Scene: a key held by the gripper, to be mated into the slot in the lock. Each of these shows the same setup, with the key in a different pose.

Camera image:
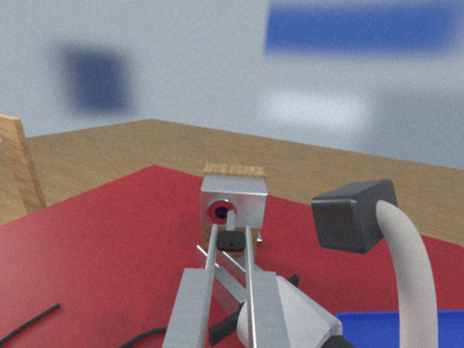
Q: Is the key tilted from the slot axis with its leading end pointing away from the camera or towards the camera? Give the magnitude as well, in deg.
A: Away, 1 deg
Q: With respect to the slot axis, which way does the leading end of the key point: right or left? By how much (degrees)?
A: 0 deg

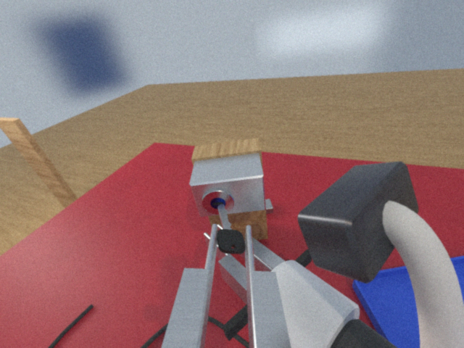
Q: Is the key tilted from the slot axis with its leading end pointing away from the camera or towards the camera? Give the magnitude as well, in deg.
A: Away, 3 deg
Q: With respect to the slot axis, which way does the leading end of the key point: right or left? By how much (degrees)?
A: Left, 11 deg

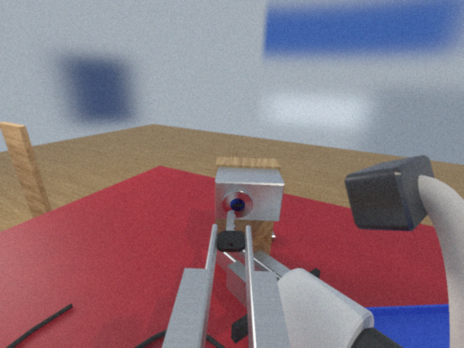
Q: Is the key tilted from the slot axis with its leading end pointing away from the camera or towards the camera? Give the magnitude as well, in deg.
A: 0 deg
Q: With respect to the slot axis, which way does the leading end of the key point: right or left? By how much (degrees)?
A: 0 deg

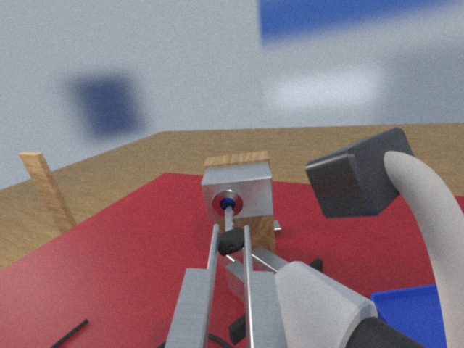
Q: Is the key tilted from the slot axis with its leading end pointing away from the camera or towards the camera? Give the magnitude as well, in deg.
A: Towards, 5 deg
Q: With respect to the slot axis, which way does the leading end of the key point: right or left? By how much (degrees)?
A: Left, 4 deg

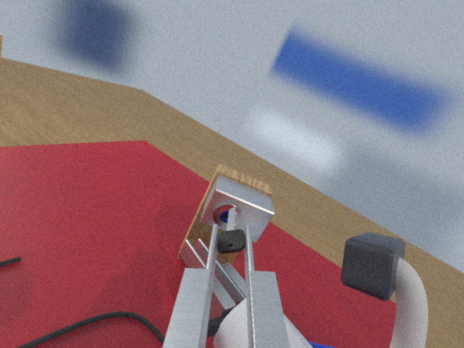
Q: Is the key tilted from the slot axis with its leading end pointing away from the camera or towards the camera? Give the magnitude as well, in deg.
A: Towards, 5 deg
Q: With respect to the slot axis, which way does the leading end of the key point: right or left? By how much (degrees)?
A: Right, 2 deg

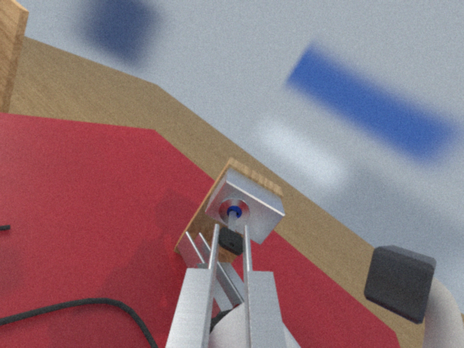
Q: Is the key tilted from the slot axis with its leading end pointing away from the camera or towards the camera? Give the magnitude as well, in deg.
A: 0 deg
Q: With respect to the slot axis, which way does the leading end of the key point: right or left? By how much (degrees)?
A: 0 deg

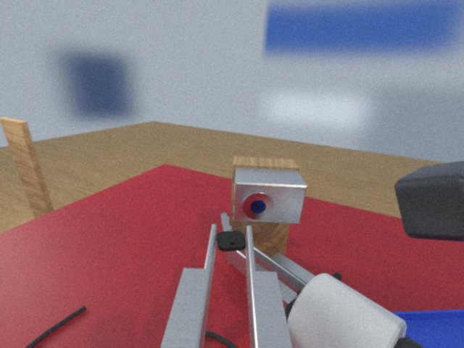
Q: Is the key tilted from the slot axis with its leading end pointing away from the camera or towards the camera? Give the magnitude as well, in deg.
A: Away, 4 deg
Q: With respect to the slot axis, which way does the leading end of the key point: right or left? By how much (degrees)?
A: Left, 10 deg

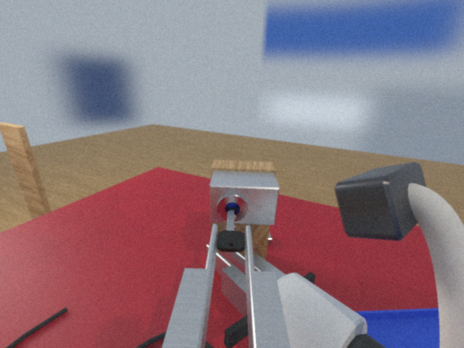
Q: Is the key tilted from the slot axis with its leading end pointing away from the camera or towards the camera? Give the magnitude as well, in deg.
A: 0 deg
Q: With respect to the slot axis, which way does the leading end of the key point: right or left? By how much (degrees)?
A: 0 deg
